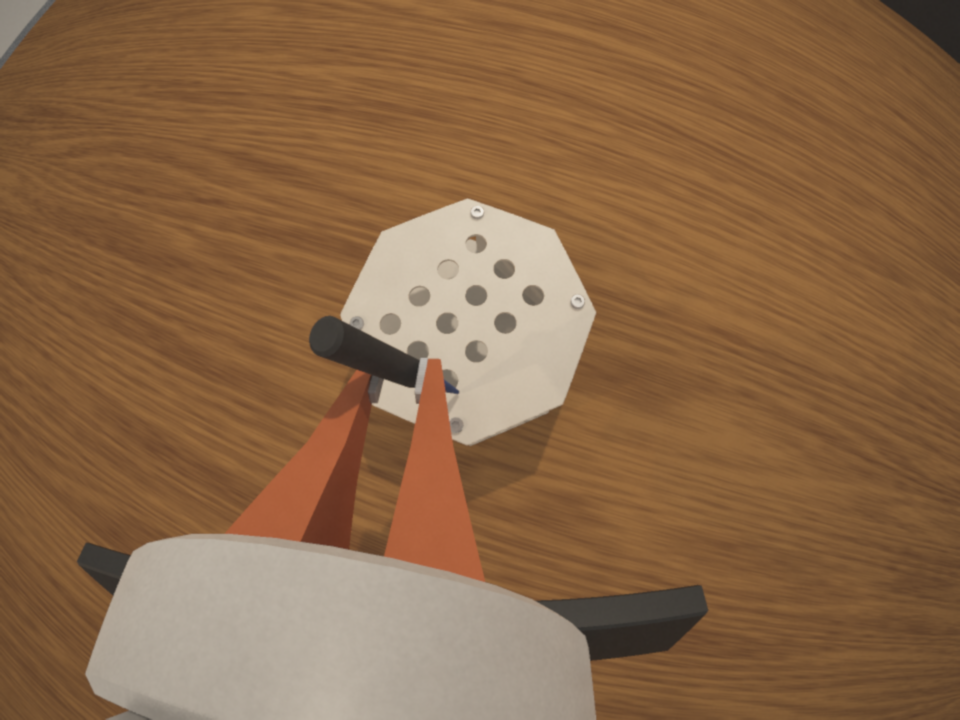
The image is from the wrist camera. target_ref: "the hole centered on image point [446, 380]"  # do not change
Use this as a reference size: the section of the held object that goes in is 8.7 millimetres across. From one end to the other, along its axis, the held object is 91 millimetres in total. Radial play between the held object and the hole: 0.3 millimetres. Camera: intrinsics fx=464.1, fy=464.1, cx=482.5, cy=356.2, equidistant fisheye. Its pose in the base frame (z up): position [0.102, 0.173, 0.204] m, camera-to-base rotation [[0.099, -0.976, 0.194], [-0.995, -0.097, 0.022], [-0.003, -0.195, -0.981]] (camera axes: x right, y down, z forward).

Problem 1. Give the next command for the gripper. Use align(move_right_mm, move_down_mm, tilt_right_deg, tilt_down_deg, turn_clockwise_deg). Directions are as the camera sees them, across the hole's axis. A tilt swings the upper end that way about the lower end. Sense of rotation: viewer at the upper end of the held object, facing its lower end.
align(-4.5, -4.8, 15, 1, 0)

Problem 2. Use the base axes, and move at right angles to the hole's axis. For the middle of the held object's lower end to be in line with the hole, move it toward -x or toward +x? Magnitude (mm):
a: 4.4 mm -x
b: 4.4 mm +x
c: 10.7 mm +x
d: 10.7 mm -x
b

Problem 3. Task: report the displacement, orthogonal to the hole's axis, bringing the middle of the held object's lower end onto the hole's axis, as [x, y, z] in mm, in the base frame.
[4.4, 5.0, 0.0]

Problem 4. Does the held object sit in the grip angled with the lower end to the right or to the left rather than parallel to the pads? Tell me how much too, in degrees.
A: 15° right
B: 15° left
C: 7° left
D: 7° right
A

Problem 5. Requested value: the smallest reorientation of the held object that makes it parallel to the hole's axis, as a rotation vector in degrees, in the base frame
[15, 1, 0]

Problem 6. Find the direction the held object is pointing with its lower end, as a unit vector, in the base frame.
[0.01, -0.26, -0.97]
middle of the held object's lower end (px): [457, 392]
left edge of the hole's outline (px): [435, 380]
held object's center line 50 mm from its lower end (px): [403, 369]
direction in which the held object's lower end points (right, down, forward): [0.26, 0.20, 0.94]

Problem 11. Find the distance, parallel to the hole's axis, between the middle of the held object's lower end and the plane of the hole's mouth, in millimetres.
Can't tell exactly when looking along the axis: probably 0 to 9 mm. A look from the side would help.
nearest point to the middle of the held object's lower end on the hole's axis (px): [446, 379]
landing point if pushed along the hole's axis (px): [457, 392]
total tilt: 15°
